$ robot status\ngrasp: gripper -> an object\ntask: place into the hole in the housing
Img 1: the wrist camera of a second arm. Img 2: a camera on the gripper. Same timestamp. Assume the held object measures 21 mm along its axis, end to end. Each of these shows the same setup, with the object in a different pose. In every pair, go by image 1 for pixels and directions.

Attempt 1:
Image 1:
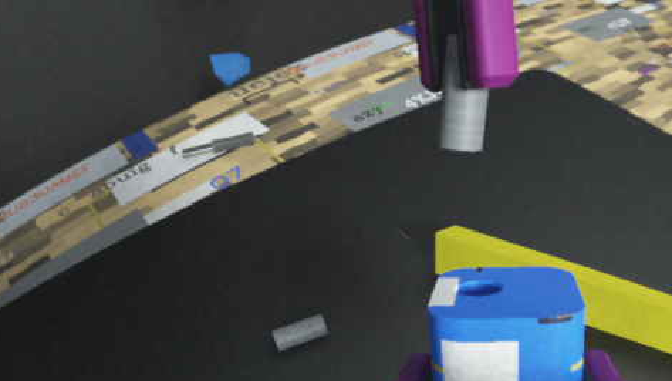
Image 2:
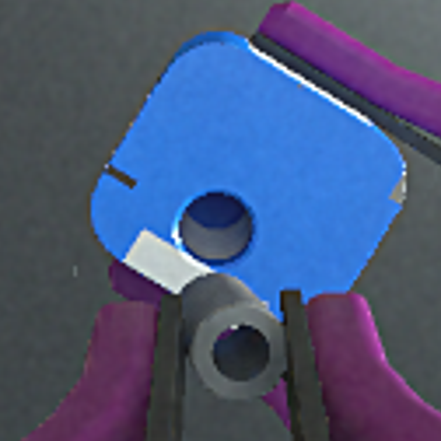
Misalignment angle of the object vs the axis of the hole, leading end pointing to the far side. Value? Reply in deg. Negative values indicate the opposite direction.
3
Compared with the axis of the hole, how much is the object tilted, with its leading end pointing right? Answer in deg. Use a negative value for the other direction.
-7
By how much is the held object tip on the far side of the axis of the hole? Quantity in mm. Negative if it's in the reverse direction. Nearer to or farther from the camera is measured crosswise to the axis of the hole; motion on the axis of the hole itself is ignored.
-2
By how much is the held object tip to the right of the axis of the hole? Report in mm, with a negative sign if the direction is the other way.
-3
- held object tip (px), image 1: [459, 147]
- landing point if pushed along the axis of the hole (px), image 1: [464, 291]

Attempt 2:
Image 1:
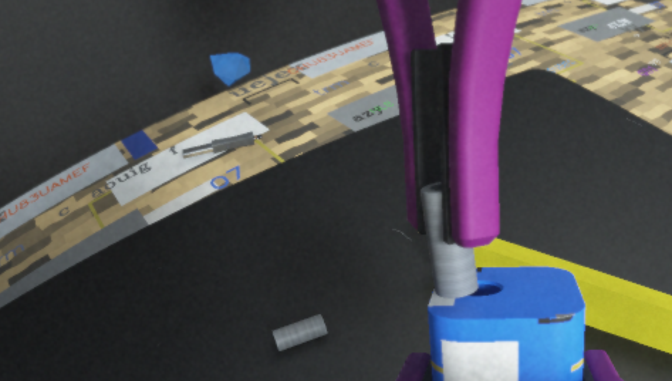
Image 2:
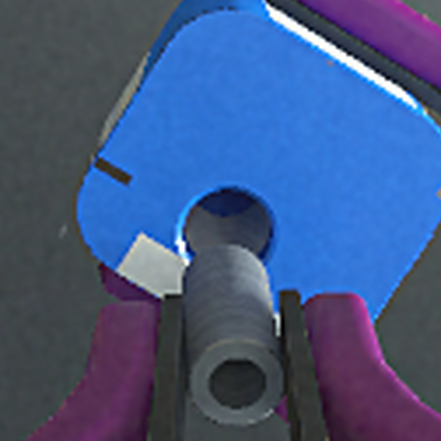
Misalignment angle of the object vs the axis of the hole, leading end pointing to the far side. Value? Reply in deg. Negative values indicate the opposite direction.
5
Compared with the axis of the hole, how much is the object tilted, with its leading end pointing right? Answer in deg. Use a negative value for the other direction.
5
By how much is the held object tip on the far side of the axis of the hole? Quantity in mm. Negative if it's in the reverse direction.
-2
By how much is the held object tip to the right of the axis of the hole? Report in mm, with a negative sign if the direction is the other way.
-4
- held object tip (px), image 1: [456, 288]
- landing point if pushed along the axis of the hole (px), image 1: [456, 292]

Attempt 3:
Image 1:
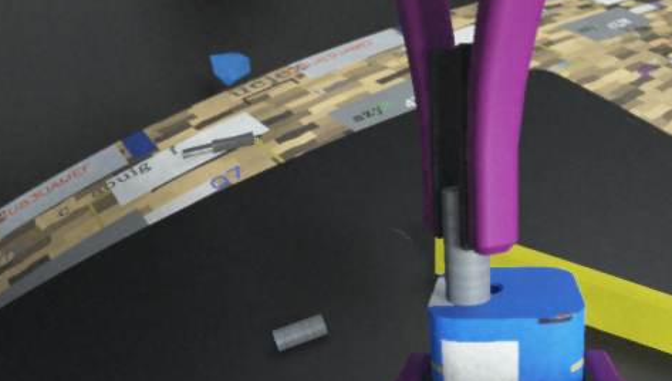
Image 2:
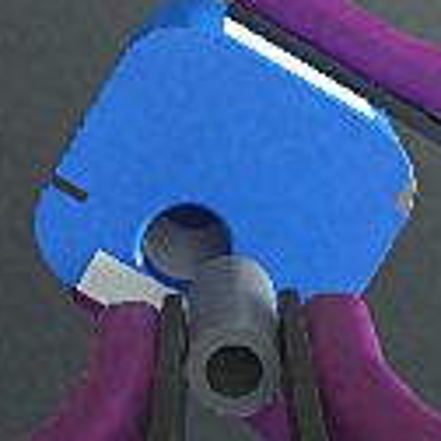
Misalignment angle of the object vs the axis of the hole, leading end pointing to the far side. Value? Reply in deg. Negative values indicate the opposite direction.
1
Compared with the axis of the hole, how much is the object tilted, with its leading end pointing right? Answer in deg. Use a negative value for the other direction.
-1
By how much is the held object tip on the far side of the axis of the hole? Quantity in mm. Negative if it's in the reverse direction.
-6
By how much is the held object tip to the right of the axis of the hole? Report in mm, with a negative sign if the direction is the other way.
-2
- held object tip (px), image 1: [468, 297]
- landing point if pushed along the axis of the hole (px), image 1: [468, 298]

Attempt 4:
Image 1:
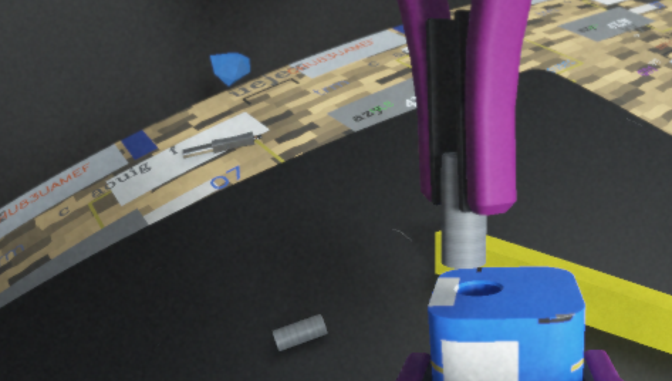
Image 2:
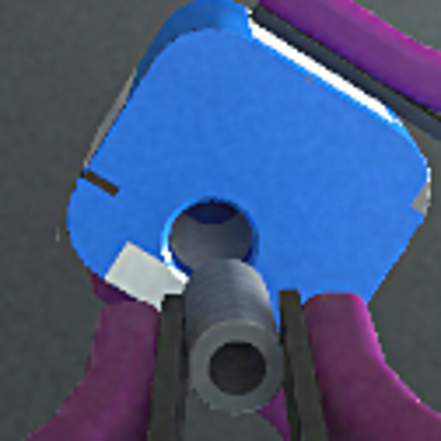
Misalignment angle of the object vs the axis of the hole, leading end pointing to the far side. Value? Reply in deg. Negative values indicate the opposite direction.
1
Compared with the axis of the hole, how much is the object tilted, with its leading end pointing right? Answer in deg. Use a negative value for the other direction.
-3
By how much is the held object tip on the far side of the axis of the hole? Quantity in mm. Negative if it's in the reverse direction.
-3
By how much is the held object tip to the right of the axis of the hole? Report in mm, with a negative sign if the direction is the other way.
-3
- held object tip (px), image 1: [463, 262]
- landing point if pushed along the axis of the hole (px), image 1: [464, 293]
